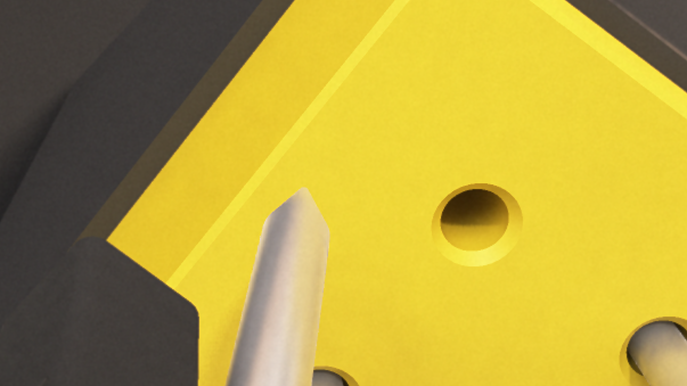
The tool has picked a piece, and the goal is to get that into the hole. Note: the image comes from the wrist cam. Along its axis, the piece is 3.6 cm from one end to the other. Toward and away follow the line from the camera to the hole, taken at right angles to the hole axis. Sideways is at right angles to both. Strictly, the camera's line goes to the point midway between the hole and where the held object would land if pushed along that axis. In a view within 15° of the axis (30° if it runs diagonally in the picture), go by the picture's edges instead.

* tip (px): [303, 191]
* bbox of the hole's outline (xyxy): [442, 193, 511, 256]
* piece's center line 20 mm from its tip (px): [277, 334]
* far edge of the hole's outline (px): [487, 254]
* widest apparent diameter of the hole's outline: 70 px
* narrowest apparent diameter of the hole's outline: 61 px
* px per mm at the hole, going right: 12.0
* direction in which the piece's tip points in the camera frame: [0.15, -0.34, 0.93]
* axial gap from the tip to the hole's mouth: 9.5 mm
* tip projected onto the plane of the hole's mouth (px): [292, 143]
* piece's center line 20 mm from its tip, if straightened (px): [336, 329]
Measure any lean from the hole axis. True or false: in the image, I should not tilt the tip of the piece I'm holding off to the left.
False
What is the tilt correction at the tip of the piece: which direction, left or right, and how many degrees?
Left, 10°
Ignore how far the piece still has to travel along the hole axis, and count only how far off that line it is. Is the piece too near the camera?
Yes
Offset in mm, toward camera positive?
12.9 mm
